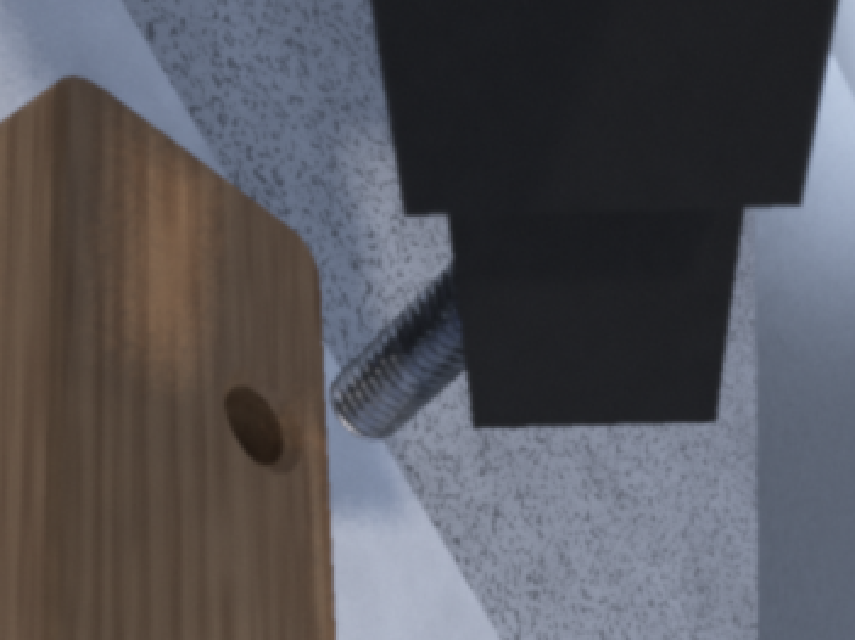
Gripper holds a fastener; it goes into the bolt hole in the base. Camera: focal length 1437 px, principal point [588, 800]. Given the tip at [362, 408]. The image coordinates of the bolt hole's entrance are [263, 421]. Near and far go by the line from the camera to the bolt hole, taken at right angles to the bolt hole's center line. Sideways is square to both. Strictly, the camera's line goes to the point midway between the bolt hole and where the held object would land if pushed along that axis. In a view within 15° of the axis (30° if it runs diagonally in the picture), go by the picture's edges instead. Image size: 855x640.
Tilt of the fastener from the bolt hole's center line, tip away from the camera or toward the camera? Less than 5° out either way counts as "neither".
Away

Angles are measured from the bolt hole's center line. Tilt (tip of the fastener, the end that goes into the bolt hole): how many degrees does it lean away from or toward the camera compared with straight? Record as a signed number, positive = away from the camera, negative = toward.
13.0°

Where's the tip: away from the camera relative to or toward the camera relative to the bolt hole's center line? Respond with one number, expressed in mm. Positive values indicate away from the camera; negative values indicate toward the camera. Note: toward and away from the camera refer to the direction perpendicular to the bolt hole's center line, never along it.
1

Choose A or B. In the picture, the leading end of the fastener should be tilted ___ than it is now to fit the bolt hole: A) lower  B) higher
B

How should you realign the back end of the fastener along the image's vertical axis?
Tilt it down
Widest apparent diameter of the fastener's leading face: 80 px
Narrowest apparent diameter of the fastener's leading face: 53 px
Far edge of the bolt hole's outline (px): [285, 411]
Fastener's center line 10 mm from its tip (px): [416, 356]
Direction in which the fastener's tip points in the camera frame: [-0.64, 0.30, 0.71]
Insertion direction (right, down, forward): [-0.84, 0.22, 0.49]

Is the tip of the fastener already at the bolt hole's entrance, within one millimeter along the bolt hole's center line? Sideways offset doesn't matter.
No
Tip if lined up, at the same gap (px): [345, 381]
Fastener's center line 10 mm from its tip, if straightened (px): [441, 371]
